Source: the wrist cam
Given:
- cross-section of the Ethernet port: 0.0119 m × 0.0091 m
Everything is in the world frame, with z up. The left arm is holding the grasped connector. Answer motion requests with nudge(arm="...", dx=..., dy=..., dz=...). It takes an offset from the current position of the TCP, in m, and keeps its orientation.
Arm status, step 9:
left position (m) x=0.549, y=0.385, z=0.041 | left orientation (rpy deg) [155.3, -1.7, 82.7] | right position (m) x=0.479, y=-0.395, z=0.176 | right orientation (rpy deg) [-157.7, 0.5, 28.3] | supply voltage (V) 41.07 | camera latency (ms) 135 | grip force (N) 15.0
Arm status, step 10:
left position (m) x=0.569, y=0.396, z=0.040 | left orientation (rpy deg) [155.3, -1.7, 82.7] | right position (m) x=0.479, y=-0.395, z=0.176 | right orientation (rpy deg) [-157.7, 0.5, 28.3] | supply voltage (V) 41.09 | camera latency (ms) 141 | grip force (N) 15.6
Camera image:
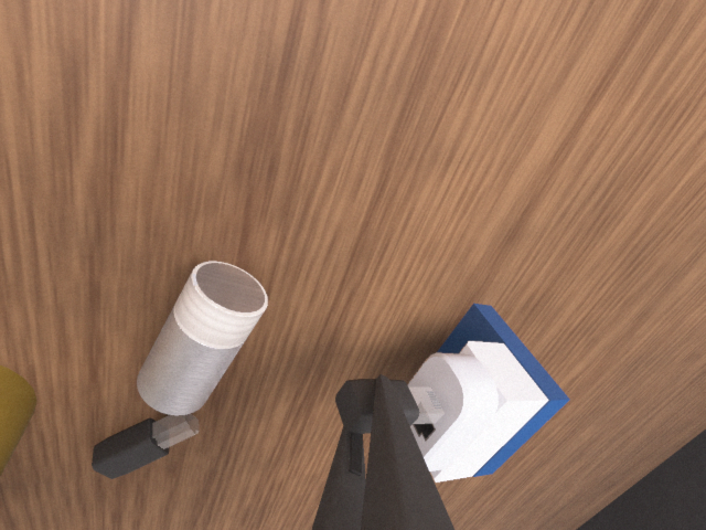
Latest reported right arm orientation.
[-157.7, 0.5, 28.3]

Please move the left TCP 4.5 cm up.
nudge(arm="left", dx=0.000, dy=0.000, dz=0.045)
